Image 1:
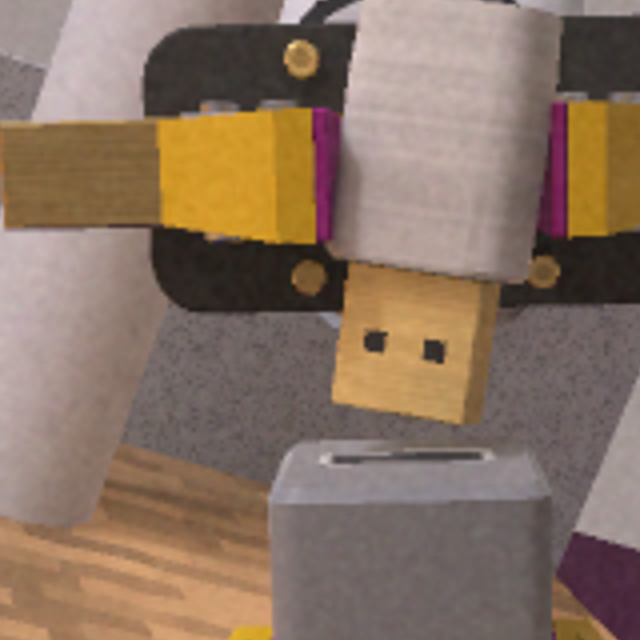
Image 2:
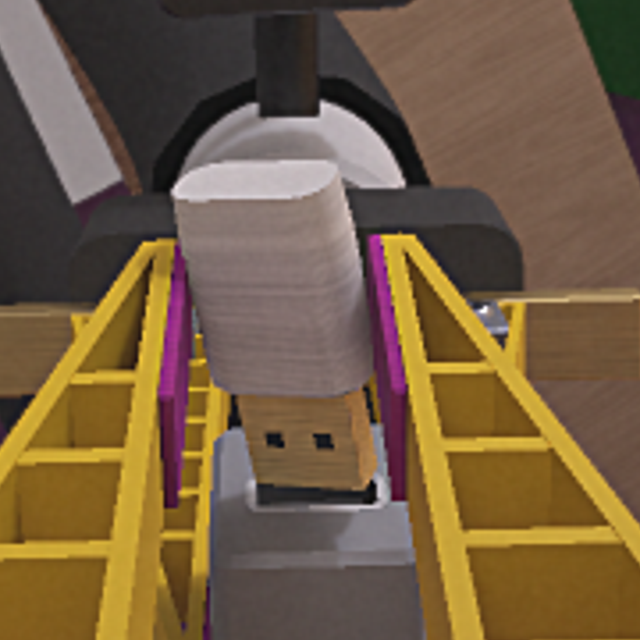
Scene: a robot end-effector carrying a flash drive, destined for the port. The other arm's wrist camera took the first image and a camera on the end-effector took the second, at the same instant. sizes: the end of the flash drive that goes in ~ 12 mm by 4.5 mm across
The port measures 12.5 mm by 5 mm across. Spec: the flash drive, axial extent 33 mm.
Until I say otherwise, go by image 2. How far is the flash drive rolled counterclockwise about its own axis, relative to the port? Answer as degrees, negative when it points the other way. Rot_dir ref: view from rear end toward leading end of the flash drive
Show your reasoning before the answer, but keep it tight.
Across its leading end, its midline runs from (263,472) to (372,479)
Matched to the port, that would run from (258,485) to (375,465)
So it's rolled about 22° clockwise
=> -22

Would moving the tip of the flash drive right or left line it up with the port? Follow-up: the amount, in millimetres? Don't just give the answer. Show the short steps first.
Leading end at (316,475), port at (316,492)
Gap along the axis ≈ 3.4 mm
Pushed straight in, it lands at (317,504)
Its miss has a component of 0.8 px right
Scale that way ≈ 9.74 px/mm
Offset = 0.8 / 9.74 = 0.1 mm
=> left, 0.1 mm

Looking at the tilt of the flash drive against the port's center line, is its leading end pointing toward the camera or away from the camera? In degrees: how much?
away, 2°

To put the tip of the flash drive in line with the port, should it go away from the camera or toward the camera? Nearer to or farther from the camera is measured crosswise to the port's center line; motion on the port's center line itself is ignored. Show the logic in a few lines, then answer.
Image 2: leading end at (316,475), port at (316,492)
Image 1: leading end at (405,413), port at (406,457)
Let g be the gap along the axis, d the offset away from image 2's camera, and s the offset to the right in image 2
s ≈ 0.1 mm
In image 2 it looks 1.7 mm out along the axis: 0.85 g + 0.53 d = 1.7
In image 1 it looks 3.7 mm out along the axis: 0.99 g - 0.15 d = 3.7
Solving: g = 3.4 mm, d = -2.2 mm
=> away

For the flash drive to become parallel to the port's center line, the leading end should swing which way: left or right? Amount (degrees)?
left, 9°

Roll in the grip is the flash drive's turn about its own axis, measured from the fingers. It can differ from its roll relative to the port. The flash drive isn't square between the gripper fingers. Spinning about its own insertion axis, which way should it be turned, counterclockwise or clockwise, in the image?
counterclockwise

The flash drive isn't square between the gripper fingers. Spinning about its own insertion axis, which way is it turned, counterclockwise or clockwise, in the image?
clockwise

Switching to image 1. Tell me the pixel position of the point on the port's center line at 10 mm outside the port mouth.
(403,336)

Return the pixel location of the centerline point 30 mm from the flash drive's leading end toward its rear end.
(457,45)

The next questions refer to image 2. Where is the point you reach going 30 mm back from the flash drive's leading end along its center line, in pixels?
(260,210)

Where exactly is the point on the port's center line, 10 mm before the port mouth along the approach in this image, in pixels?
(314,407)

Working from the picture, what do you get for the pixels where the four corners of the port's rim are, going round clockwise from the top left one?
(256,481), (375,478), (378,504), (256,507)

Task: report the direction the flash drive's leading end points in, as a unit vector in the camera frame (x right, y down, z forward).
[0.18, 0.91, 0.38]

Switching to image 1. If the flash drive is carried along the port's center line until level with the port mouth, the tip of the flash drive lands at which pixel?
(406,453)
